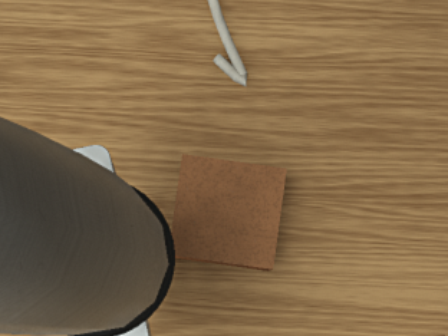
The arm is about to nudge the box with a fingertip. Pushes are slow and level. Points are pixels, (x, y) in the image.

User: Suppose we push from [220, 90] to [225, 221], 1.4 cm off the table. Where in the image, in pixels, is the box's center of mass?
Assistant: [225, 213]

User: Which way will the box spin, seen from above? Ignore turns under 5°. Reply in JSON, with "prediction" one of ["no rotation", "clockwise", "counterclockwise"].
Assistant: {"prediction": "no rotation"}
